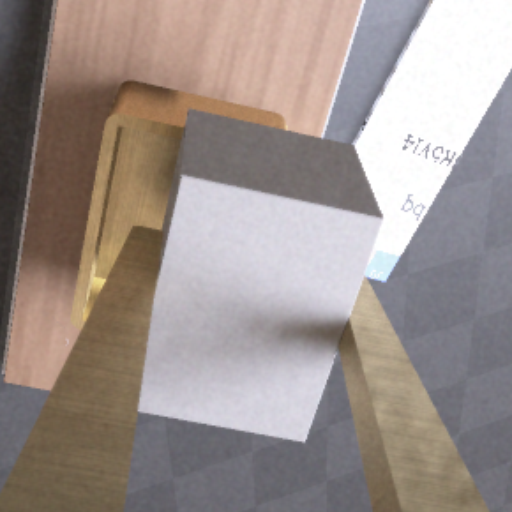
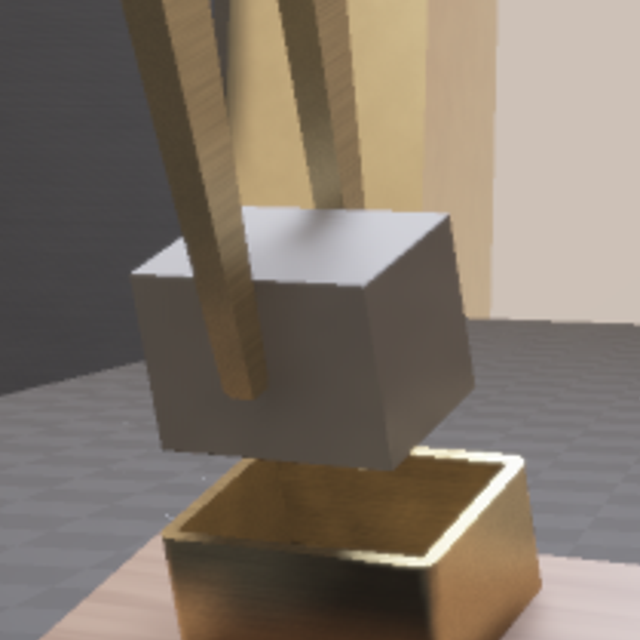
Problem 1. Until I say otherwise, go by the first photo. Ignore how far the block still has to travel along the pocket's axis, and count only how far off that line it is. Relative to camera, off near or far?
Near
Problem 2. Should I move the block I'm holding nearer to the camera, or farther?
I should move it farther.
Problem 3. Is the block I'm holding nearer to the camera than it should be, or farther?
It's nearer than it should be.
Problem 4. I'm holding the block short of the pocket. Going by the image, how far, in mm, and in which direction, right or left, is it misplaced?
13 mm, right
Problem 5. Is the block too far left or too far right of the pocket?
right
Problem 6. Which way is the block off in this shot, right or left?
It's off to the right.
